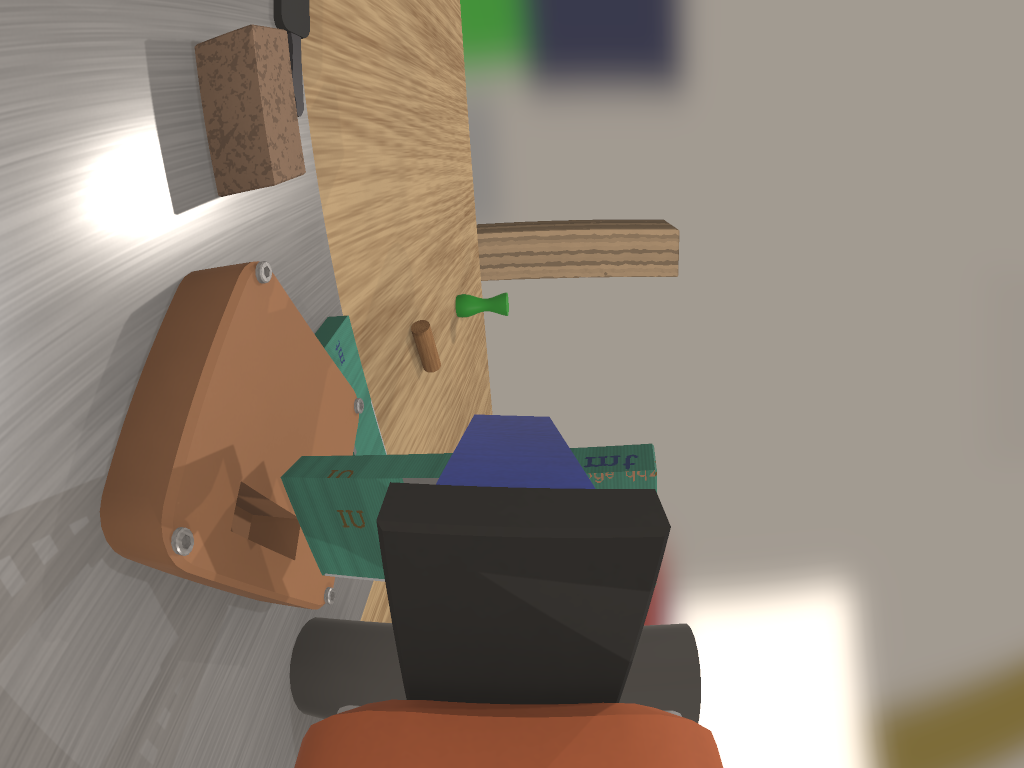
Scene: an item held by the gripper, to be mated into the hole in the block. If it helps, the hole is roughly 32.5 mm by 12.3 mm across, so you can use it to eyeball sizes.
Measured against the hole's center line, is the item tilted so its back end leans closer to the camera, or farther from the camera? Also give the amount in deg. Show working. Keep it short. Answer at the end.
If it were straight, the item would be seen about 62° from end-on
It's seen about 54° from end-on
Its back end leans 62 - 54 = 8° closer to the camera, so its tip points farther from the camera
Answer: 8° closer
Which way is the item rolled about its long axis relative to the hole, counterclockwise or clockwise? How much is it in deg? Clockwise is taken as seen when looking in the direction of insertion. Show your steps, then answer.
Across its tip, its midline runs from (290, 466) to (329, 563)
Matched to the hole, that would run from (274, 498) to (340, 532)
So it's rolled about 38° clockwise
Answer: 38° clockwise
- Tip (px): (310, 517)
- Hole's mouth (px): (269, 524)
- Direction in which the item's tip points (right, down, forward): [-0.97, 0.07, 0.23]
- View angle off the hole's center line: 57°
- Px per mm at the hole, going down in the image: 3.8
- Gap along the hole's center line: 11.6 mm
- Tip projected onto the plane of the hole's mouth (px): (271, 514)
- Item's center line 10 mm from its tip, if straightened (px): (345, 520)
